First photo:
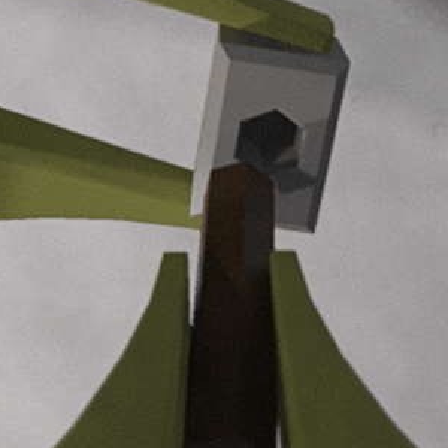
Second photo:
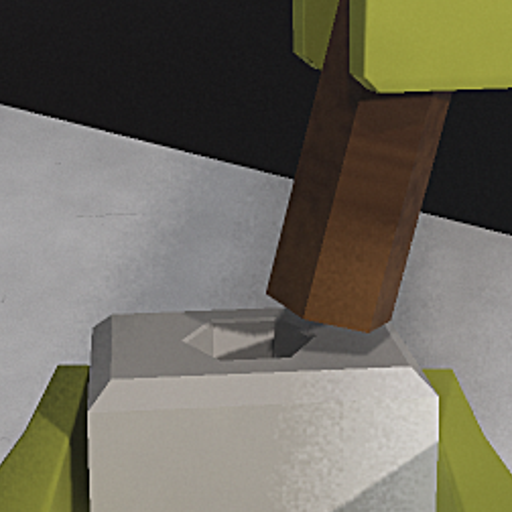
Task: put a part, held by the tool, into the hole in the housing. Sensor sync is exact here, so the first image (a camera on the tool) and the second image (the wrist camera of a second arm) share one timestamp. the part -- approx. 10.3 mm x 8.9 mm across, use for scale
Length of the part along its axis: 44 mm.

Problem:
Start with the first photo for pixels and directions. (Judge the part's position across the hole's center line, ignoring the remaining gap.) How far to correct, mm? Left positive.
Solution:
-5 mm
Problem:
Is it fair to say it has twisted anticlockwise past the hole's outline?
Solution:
No
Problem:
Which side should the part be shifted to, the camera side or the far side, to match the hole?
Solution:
The camera side, 5 mm.
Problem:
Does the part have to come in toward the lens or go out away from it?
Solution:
in
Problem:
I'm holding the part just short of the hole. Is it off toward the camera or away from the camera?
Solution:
It's off away from the camera.
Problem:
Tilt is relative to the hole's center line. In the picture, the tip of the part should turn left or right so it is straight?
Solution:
left
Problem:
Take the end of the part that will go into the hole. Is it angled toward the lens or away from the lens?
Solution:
Toward the lens
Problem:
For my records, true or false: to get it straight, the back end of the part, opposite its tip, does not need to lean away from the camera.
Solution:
True
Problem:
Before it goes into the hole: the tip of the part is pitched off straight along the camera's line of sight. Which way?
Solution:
Toward the lens
